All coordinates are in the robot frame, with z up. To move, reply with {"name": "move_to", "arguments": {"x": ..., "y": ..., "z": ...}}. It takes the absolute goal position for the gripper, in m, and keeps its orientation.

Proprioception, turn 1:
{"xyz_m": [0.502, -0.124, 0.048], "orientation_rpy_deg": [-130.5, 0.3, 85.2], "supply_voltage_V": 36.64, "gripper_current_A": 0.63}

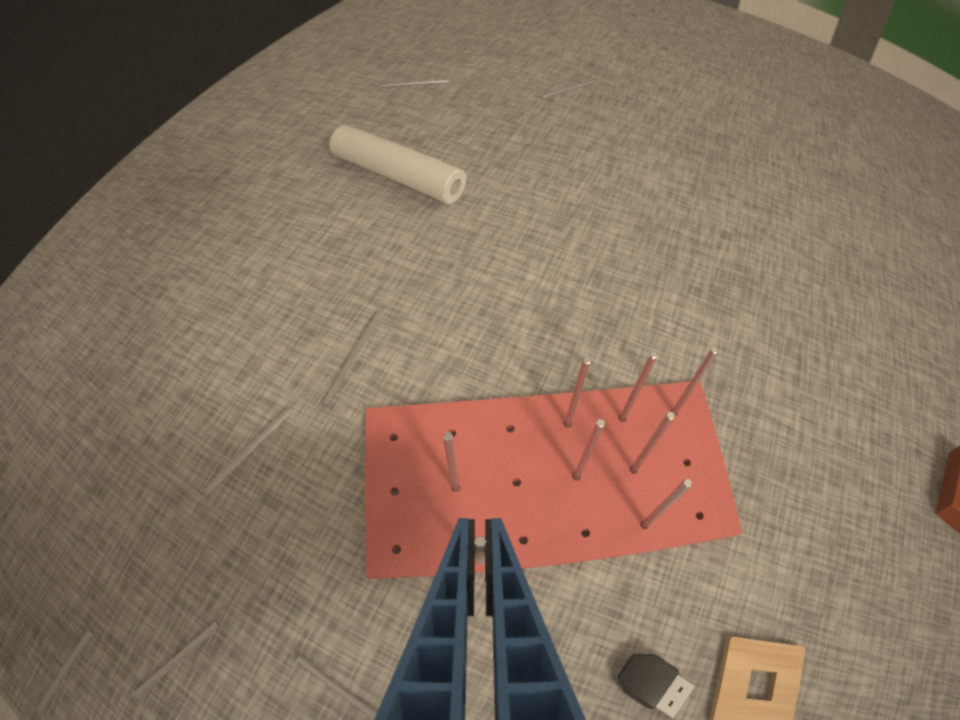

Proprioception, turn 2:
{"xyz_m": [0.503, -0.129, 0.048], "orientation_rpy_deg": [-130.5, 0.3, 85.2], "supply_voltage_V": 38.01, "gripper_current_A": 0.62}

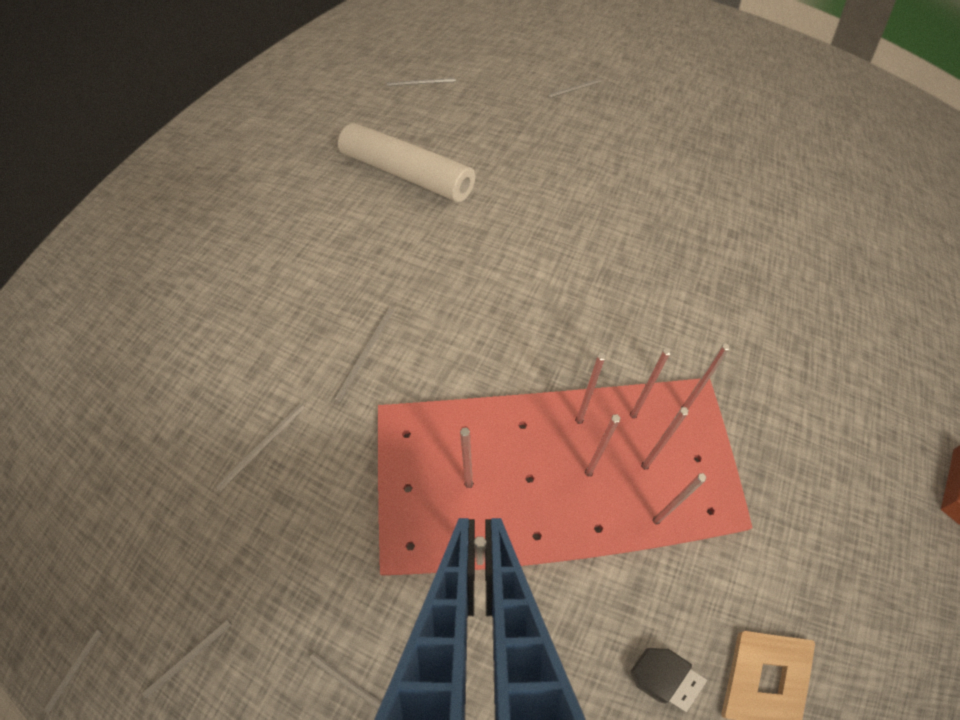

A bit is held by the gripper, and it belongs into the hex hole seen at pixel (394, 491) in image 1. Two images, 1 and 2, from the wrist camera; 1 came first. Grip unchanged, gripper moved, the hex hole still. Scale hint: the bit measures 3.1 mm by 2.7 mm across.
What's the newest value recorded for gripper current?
0.62 A

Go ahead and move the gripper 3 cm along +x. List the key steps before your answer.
Now at [0.503, -0.129, 0.048]
Move by [0.030, 0.000, 0.000]
x: 0.503 + 0.030 = 0.533
y: -0.129 + 0.000 = -0.129
z: 0.048 + 0.000 = 0.048
Final answer: {"name": "move_to", "arguments": {"x": 0.533, "y": -0.129, "z": 0.048}}
